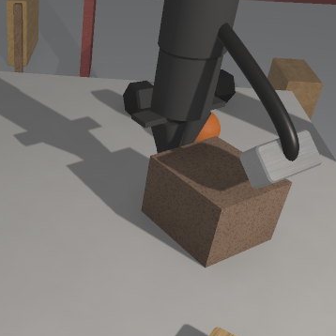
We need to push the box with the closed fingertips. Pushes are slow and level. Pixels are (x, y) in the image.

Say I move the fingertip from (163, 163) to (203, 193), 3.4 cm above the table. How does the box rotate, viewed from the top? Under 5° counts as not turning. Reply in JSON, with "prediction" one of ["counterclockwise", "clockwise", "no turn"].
{"prediction": "no turn"}
